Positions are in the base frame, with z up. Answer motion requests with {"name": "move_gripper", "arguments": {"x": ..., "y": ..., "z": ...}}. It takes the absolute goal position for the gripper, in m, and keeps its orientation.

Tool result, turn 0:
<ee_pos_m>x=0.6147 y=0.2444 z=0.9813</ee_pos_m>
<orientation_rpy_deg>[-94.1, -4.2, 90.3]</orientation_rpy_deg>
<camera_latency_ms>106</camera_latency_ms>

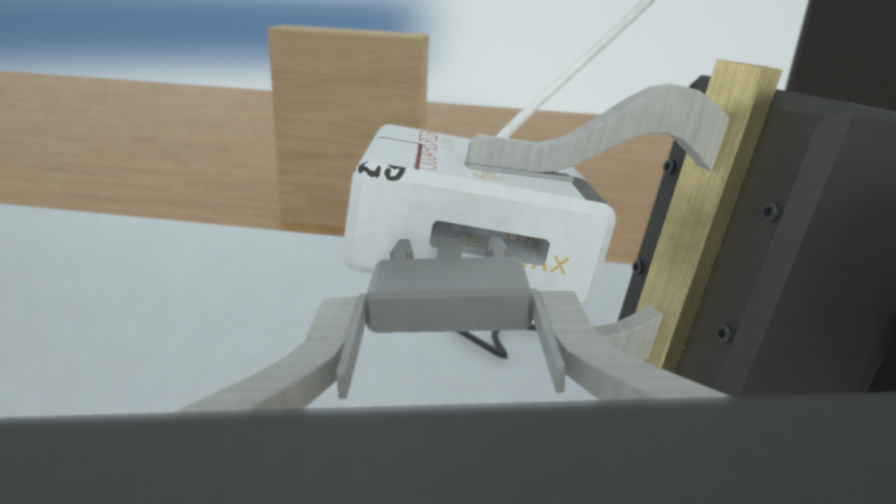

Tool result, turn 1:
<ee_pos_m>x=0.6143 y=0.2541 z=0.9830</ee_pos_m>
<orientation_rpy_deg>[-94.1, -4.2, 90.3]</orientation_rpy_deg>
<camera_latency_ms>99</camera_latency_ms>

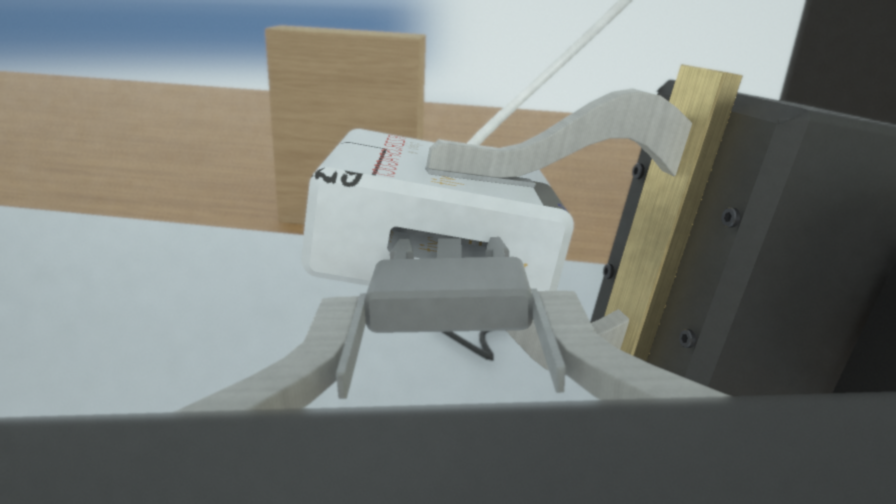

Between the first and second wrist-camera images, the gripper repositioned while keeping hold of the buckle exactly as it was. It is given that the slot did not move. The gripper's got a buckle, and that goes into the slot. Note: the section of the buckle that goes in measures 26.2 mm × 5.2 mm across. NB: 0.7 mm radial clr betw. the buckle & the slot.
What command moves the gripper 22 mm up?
{"name": "move_gripper", "arguments": {"x": 0.6143, "y": 0.2541, "z": 1.0050}}
